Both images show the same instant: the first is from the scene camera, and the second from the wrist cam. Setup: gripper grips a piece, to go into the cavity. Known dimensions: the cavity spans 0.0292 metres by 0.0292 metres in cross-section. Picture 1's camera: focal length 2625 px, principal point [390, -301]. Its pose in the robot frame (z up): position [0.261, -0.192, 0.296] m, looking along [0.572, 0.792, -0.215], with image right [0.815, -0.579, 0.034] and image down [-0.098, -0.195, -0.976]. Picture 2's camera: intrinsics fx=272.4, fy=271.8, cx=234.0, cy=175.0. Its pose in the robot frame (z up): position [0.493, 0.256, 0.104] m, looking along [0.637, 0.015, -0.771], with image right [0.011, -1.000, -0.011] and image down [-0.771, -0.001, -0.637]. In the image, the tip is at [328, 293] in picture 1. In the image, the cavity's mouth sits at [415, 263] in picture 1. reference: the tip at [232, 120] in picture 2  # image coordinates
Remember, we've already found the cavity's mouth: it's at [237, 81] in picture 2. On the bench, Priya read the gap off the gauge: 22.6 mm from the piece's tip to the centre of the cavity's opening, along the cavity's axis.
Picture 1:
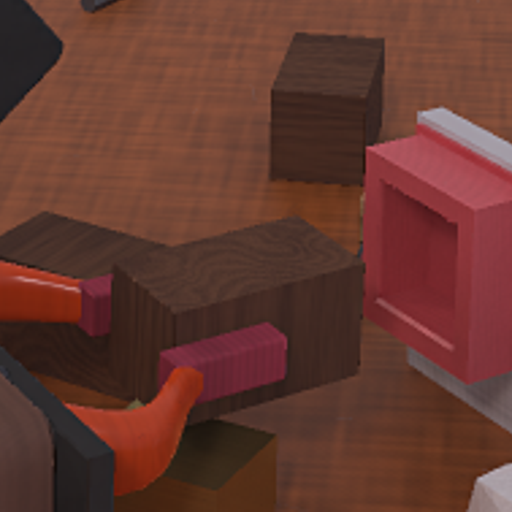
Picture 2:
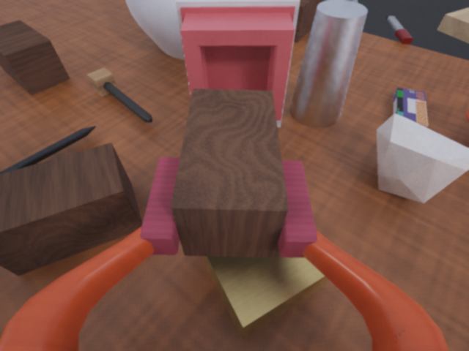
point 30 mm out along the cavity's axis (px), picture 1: [306, 293]
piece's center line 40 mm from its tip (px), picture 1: [175, 335]
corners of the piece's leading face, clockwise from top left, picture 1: [298, 214], [366, 262], [359, 374], [292, 323]
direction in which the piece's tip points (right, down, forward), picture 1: [0.81, -0.10, 0.57]
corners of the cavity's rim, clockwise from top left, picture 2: [199, 47], [275, 47], [268, 109], [206, 109]
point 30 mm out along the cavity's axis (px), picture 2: [237, 127]
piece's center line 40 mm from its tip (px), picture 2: [229, 209]
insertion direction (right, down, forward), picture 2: [0.01, -0.77, 0.64]
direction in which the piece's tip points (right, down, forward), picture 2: [0.01, -0.77, 0.64]
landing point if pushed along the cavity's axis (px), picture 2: [232, 87]
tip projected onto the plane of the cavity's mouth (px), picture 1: [409, 271]
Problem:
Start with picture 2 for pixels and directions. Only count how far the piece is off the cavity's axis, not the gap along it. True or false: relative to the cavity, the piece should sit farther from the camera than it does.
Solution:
False
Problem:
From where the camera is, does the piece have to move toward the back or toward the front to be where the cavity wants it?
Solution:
front
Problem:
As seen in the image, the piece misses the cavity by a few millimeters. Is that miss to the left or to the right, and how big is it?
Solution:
To the left, 1.9 mm
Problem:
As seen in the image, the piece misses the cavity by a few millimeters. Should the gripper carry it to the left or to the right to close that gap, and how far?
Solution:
To the right, 1.9 mm
